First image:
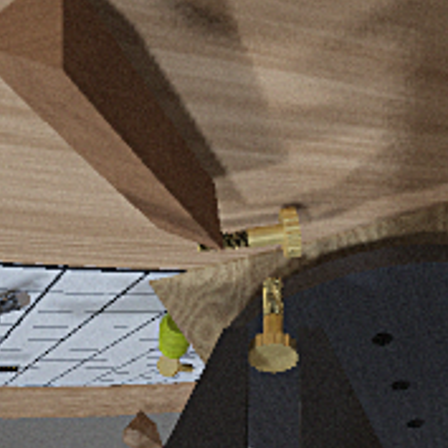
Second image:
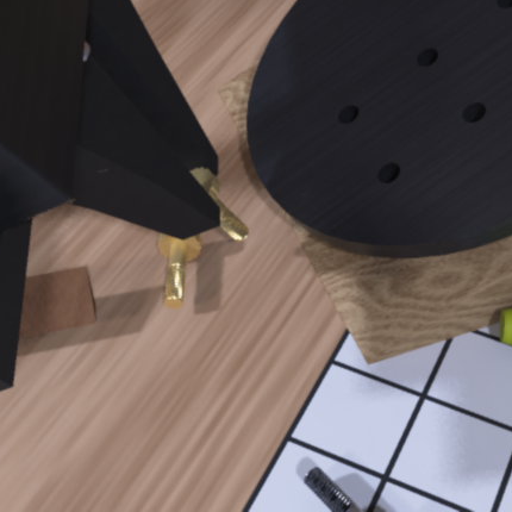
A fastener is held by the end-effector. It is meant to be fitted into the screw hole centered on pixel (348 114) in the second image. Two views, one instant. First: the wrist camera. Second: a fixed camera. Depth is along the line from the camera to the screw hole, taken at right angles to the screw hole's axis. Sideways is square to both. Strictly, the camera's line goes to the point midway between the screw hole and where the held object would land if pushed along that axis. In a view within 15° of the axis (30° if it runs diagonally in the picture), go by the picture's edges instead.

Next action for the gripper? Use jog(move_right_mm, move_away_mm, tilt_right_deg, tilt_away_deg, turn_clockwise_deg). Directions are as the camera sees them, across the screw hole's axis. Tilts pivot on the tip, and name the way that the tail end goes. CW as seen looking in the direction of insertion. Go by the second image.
jog(35.4, 11.6, 0, 0, 0)
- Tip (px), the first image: (273, 283)
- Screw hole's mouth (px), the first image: (382, 339)
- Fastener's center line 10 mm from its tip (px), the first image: (273, 321)
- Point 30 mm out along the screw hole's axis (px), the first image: (396, 447)
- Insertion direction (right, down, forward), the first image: [0.00, -0.51, 0.86]
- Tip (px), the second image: (241, 233)
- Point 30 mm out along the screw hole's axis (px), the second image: (286, 28)
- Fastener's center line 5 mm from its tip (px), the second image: (229, 222)
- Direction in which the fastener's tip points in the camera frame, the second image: [0.45, 0.50, 0.74]
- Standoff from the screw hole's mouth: 5 mm
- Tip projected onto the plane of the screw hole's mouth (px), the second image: (253, 245)
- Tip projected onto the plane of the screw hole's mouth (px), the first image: (273, 265)
